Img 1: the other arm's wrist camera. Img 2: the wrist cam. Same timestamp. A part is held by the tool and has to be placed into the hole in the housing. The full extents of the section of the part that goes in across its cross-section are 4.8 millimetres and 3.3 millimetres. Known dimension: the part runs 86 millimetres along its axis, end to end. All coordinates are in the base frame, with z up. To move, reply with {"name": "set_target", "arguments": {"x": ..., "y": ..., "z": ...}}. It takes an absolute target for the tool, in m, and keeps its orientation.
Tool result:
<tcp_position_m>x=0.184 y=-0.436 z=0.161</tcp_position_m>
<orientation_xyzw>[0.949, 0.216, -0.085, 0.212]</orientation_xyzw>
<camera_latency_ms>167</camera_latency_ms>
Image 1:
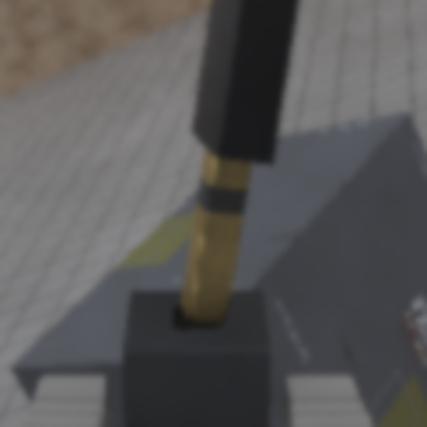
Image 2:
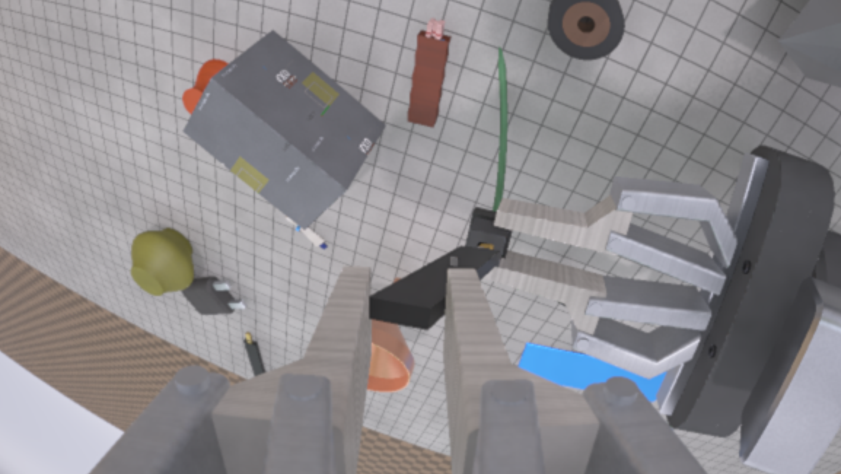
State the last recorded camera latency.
167 ms
